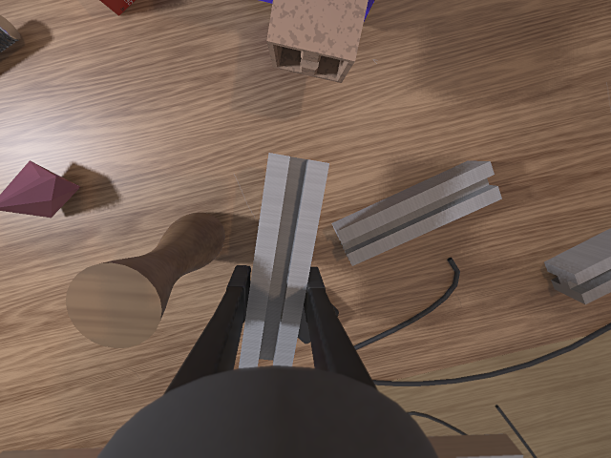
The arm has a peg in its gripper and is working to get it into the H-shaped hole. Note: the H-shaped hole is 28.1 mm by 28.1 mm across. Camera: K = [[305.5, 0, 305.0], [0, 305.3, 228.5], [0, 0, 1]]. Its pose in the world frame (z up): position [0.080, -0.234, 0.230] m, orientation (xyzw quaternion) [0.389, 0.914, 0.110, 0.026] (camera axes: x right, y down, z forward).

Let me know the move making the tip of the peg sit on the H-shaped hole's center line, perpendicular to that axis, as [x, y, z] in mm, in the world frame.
[1.5, -2.3, 9.0]

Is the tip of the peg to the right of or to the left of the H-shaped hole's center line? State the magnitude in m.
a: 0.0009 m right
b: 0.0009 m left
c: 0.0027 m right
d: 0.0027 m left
c

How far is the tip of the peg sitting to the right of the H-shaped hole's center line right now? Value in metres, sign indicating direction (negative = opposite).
0.0027

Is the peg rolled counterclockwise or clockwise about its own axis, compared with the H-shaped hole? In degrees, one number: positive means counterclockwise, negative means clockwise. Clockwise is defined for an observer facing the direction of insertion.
-2

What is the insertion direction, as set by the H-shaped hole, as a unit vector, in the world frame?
[-0.84, -0.54, 0.00]

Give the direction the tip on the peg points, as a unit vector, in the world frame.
[-0.83, -0.56, 0.00]

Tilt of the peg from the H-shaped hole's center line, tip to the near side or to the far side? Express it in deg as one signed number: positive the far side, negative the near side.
0

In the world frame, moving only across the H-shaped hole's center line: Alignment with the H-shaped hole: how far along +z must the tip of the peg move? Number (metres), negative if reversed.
0.0090

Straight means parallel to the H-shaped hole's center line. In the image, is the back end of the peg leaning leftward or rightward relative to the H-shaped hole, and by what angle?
Rightward, 2°

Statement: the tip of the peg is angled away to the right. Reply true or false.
false

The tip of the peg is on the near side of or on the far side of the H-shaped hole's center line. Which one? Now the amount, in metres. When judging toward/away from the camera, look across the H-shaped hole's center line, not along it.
Far side, 0.0090 m

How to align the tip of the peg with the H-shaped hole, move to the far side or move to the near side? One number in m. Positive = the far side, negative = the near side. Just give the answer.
-0.0090

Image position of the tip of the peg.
(297, 157)

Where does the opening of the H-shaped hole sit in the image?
(309, 64)

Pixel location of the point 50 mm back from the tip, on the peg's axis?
(282, 253)

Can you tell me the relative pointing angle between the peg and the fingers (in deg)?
90°

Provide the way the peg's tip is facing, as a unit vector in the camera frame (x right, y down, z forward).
[0.17, -0.96, -0.22]

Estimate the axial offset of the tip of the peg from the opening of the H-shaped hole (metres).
0.0398 m

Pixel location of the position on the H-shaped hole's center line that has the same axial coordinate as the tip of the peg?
(292, 156)

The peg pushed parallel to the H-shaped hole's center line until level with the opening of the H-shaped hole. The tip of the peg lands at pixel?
(313, 72)
